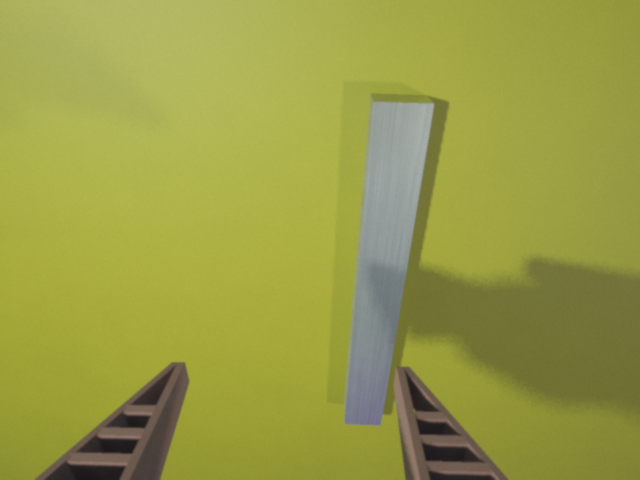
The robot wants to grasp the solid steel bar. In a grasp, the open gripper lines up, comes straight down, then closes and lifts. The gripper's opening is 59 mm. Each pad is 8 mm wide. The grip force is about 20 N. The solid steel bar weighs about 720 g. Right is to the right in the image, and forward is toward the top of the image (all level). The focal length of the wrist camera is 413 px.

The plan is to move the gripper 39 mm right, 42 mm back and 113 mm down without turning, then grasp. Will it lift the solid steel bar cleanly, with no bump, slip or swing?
Yes

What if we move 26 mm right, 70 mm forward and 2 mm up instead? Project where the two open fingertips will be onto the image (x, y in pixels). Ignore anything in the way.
[258, 132] and [572, 135]

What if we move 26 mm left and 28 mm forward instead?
[66, 293] and [301, 297]

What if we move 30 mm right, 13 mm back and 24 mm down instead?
[298, 345] and [468, 348]

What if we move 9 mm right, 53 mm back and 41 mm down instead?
[257, 380] and [392, 383]

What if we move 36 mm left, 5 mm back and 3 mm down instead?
[74, 373] and [270, 377]

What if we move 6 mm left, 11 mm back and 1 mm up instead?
[171, 398] and [370, 403]

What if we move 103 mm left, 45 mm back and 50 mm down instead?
[10, 347] and [139, 350]

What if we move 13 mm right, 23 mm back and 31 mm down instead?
[256, 348] and [412, 351]
